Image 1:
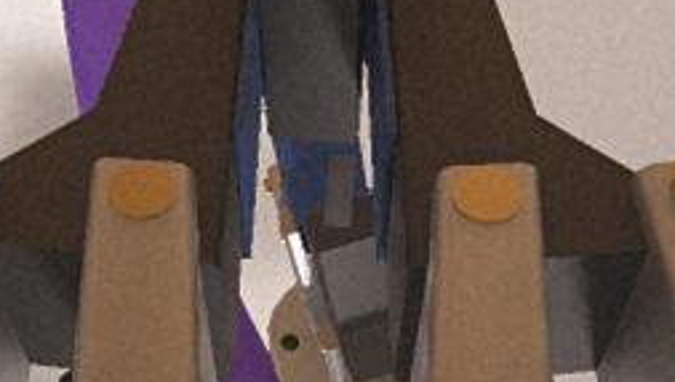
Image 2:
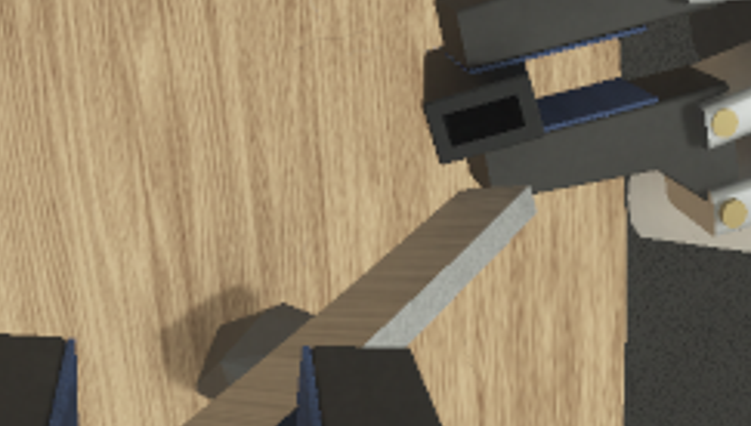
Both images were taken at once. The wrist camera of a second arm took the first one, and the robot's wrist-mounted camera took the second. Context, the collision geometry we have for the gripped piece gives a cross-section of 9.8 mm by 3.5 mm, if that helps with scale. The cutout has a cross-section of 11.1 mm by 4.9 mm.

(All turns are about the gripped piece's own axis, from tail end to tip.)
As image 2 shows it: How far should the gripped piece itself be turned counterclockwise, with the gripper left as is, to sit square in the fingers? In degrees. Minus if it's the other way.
-27
